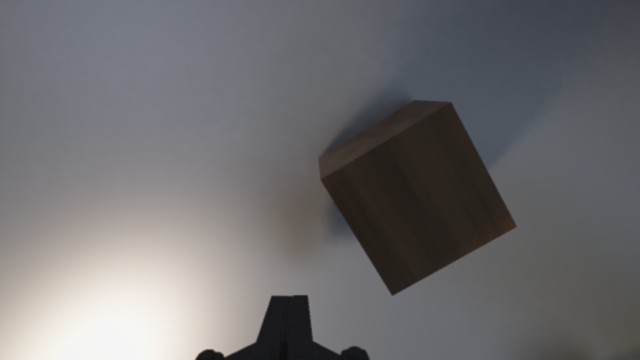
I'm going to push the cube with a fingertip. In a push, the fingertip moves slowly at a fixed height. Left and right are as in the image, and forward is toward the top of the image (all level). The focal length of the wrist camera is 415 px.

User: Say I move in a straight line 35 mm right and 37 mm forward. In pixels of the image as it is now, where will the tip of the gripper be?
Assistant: (381, 224)

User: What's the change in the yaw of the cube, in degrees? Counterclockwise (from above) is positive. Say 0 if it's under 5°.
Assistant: 0

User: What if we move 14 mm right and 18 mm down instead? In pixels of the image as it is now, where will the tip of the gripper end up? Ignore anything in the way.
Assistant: (325, 292)
